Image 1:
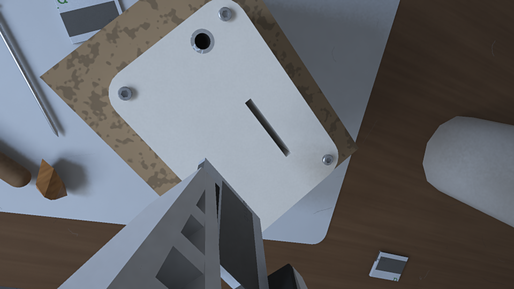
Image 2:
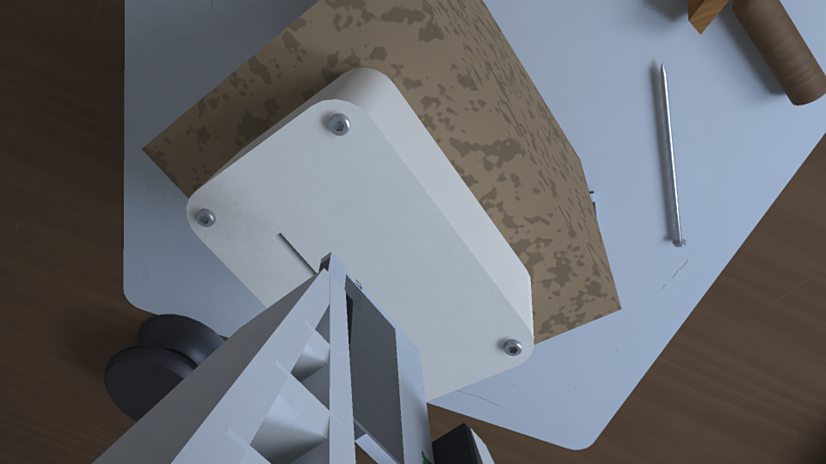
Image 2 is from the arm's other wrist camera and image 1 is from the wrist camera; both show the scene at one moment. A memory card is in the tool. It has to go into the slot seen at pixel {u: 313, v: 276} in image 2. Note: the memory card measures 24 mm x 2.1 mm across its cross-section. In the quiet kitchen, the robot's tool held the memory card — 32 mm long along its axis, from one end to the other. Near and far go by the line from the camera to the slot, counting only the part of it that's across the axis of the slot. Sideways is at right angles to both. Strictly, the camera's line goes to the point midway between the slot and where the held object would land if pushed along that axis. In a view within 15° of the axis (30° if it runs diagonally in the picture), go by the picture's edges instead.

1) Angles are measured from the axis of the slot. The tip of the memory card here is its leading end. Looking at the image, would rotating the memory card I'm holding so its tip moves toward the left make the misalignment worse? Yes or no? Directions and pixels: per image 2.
Yes

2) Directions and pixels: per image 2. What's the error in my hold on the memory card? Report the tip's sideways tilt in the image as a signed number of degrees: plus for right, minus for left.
-8°

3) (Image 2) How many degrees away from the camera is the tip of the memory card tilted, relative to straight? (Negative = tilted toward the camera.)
12°

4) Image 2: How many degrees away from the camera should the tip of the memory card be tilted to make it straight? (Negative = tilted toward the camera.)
-12°

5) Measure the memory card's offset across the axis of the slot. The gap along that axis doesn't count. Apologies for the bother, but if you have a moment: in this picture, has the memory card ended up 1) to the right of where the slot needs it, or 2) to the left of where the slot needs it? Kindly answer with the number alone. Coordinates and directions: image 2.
1

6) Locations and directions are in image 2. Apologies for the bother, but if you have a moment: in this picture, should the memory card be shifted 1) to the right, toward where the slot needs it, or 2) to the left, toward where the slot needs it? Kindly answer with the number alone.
2

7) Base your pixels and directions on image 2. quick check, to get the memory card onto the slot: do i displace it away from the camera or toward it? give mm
away from the camera, 17.5 mm

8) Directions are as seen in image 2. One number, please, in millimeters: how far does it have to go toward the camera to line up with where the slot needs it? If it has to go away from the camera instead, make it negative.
-17.5 mm
